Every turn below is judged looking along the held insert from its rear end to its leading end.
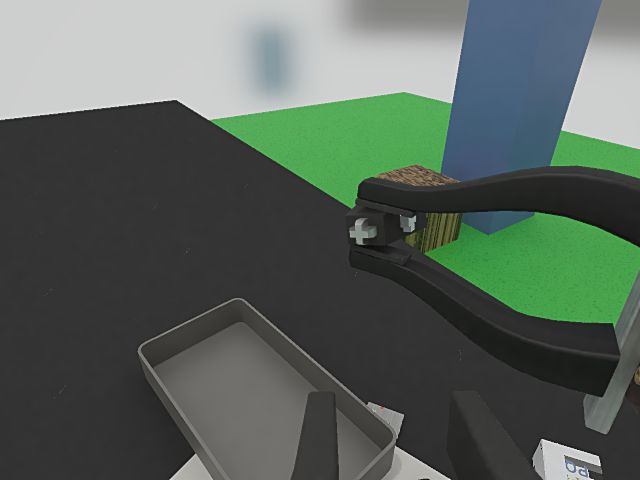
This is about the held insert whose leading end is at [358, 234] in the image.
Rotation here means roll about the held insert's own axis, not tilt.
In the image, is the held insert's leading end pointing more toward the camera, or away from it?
Toward
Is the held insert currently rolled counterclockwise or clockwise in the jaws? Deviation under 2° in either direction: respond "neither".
Clockwise
